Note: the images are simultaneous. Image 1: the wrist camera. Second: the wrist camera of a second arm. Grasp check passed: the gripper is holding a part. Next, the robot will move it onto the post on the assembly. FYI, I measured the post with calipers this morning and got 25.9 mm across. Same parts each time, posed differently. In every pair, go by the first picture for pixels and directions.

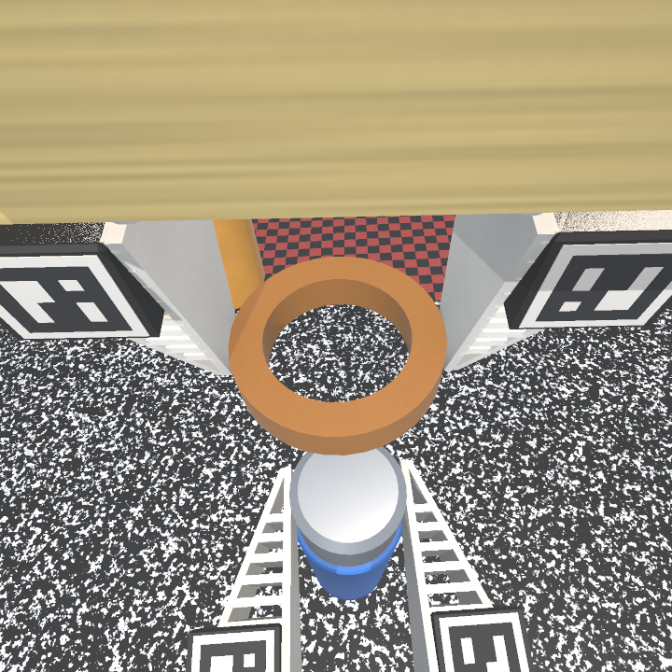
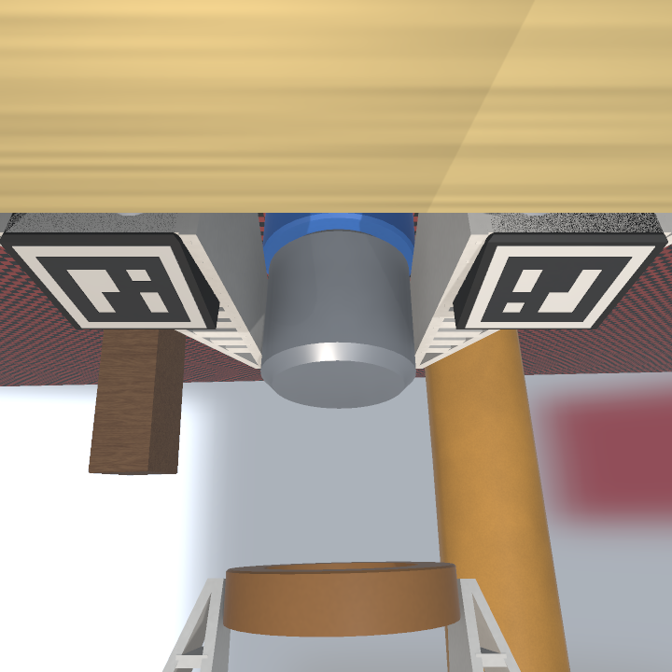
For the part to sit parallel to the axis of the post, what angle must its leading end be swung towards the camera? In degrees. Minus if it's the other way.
-5
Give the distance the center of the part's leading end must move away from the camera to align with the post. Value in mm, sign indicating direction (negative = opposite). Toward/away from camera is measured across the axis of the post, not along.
-18.1
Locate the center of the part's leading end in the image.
(338, 358)
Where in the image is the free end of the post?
(347, 488)
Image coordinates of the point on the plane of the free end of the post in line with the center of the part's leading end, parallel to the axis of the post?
(340, 410)
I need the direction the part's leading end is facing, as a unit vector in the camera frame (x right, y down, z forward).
[0.04, 0.59, 0.81]

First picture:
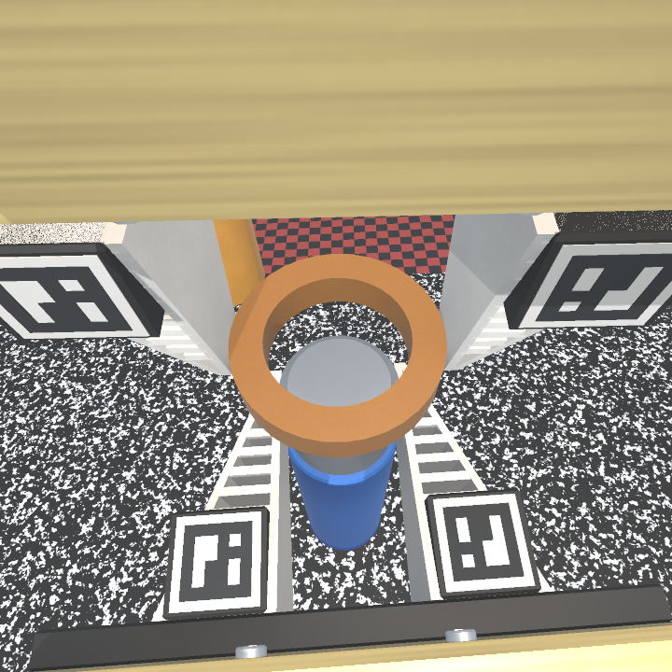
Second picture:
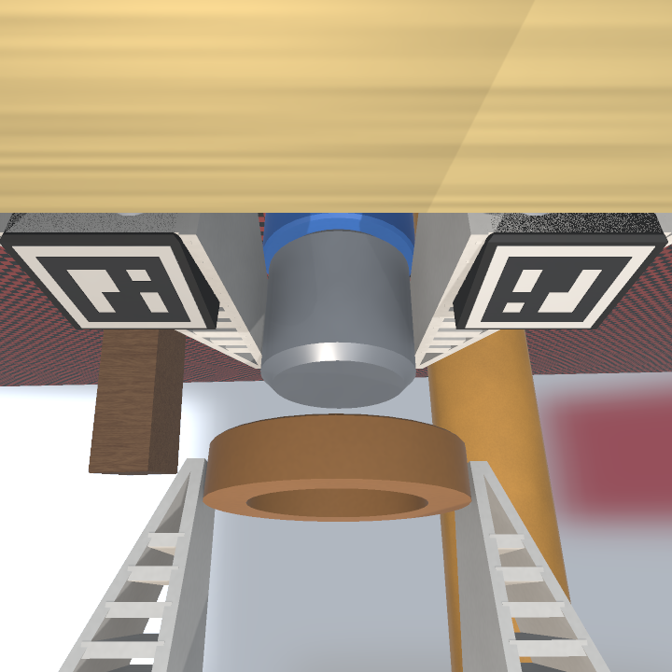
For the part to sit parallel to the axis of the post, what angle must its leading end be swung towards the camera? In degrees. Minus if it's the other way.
0
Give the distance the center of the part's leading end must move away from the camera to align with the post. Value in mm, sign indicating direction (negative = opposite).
+0.1
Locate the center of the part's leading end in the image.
(338, 358)
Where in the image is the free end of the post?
(339, 383)
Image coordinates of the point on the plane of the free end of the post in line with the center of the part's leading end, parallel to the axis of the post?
(339, 383)
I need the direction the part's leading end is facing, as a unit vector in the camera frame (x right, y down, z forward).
[0.01, 0.53, 0.84]

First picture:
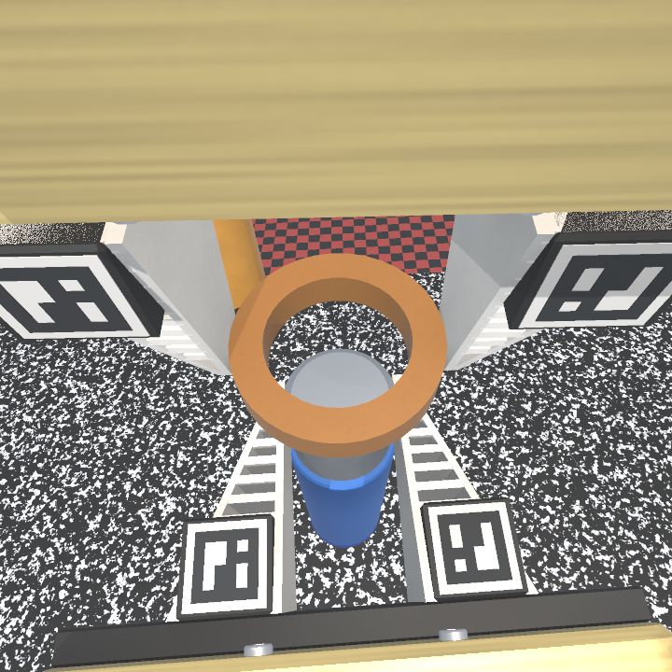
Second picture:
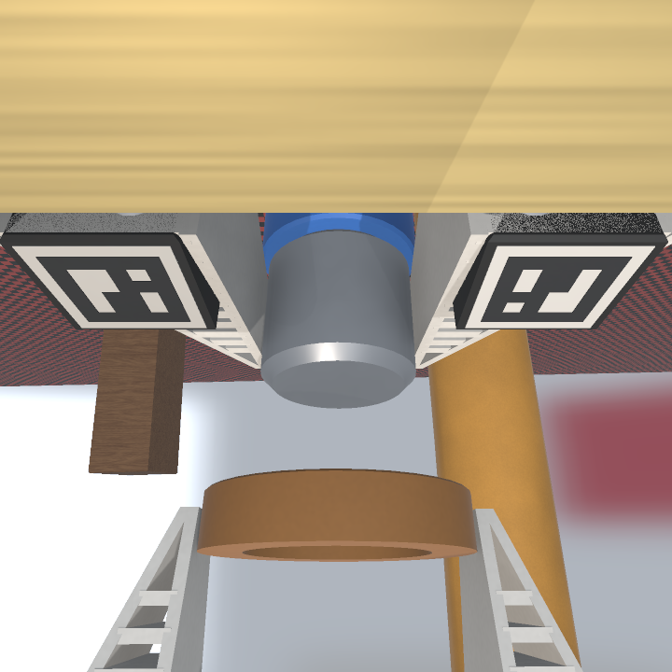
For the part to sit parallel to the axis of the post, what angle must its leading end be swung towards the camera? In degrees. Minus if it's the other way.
0
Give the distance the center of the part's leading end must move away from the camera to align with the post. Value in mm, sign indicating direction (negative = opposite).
0.0
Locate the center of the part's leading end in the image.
(338, 358)
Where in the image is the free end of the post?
(339, 395)
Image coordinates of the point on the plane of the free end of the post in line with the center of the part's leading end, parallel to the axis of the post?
(339, 395)
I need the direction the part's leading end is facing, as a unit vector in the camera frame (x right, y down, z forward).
[0.01, 0.52, 0.85]

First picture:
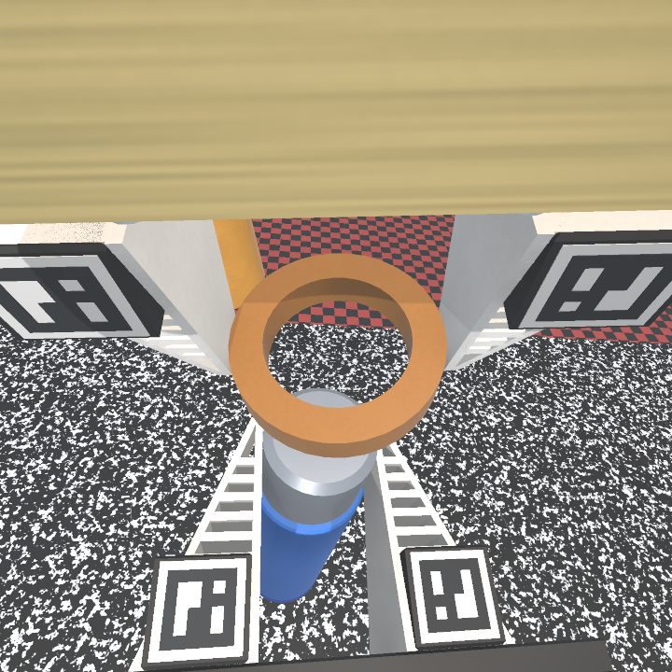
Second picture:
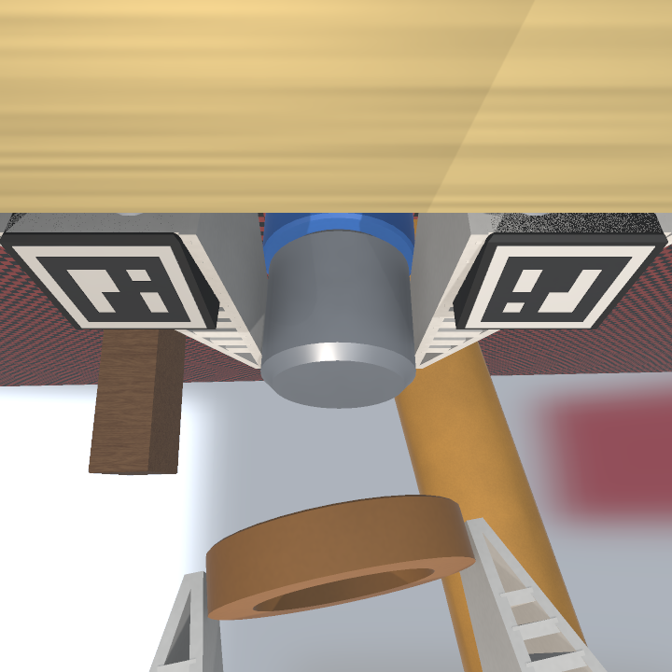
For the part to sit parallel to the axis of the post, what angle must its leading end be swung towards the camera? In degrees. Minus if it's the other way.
+8
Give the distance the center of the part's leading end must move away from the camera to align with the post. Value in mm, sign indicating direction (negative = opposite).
-5.2
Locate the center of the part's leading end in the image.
(338, 358)
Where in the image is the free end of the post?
(322, 434)
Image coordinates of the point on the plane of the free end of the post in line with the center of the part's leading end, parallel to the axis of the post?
(322, 412)
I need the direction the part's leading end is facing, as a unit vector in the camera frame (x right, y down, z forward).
[0.01, 0.52, 0.85]

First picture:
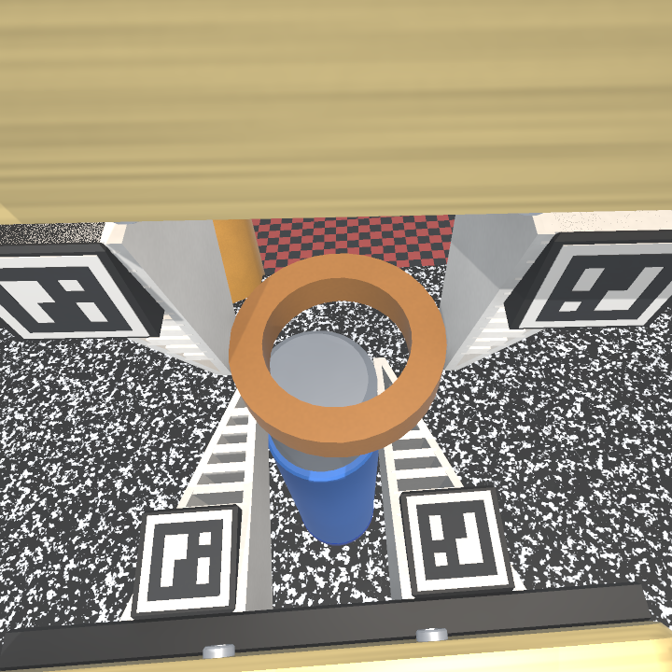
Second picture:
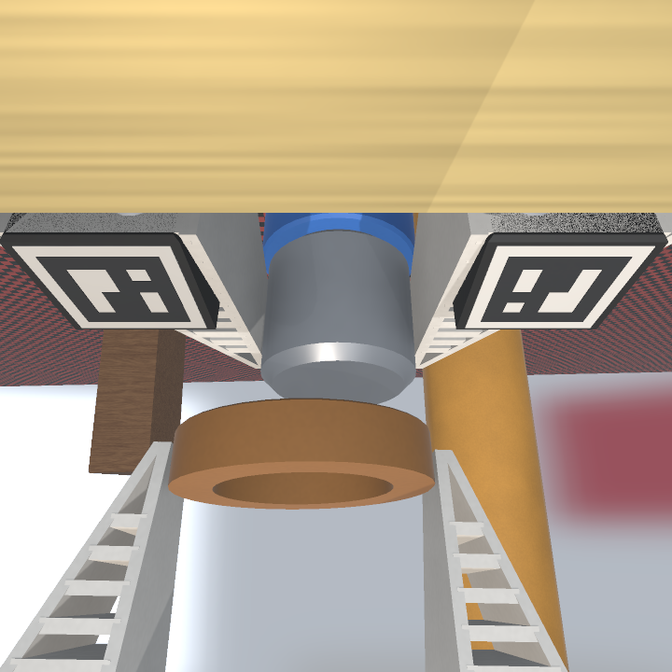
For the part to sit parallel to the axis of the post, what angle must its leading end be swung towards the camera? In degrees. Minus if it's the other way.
0
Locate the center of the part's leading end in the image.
(339, 358)
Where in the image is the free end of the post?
(315, 378)
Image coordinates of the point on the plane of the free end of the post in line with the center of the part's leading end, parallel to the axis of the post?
(340, 378)
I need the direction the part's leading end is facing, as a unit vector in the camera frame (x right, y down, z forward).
[0.05, 0.53, 0.85]
